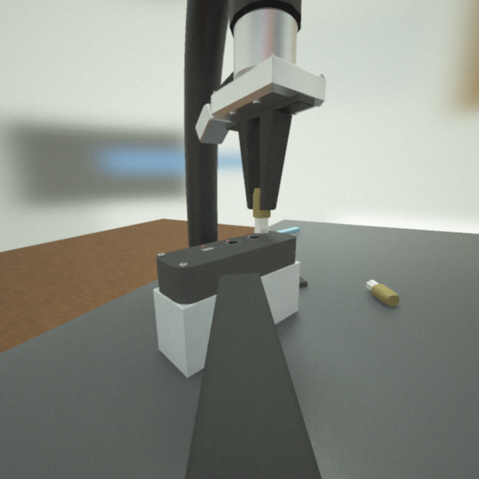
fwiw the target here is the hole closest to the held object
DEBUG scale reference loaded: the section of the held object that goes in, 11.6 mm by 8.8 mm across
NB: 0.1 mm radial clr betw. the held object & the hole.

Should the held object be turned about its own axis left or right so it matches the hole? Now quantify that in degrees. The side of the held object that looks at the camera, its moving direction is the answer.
Hard to tell from this view: somewhere between 3° left and 37° right. A closer look or another angle would help.

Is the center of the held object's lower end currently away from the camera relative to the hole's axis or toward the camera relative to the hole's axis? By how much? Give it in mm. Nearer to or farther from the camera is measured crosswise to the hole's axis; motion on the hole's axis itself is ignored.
Hard to tell from this view: probably between 3.0 mm toward and 15.0 mm away. I'd look again from closer, or from another side.

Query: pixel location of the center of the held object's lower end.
[261, 232]

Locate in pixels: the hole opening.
[254, 237]

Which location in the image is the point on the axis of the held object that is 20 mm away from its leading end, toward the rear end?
[261, 212]

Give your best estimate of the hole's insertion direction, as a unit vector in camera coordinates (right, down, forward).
[0.01, 0.97, 0.24]

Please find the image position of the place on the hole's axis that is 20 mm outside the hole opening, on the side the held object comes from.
[254, 216]

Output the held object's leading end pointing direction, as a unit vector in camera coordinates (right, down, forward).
[-0.01, 0.99, 0.16]

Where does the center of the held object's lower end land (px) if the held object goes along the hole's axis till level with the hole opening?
[261, 235]

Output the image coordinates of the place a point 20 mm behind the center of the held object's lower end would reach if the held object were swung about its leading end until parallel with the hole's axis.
[261, 212]

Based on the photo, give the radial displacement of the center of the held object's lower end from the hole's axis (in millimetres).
9.2 mm
